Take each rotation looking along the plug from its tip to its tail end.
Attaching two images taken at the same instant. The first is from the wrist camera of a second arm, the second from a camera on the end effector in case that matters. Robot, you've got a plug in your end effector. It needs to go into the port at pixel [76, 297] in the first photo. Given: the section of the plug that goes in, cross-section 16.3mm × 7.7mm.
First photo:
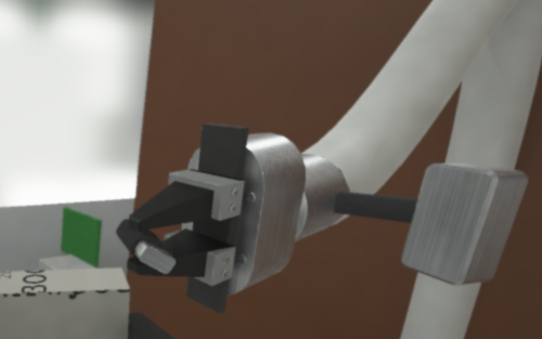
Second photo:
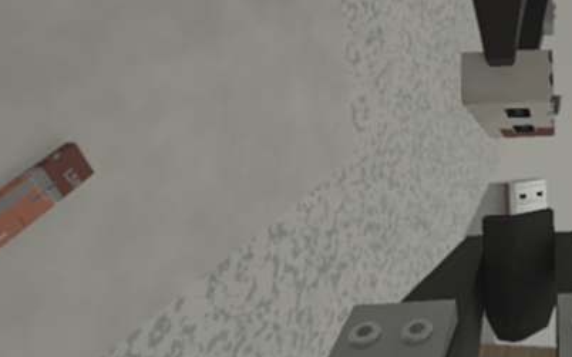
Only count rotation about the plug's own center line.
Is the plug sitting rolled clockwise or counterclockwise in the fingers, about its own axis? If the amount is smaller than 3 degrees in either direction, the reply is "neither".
Clockwise
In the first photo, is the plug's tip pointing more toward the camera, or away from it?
Toward
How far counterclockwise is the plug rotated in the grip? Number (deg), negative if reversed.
-31.8
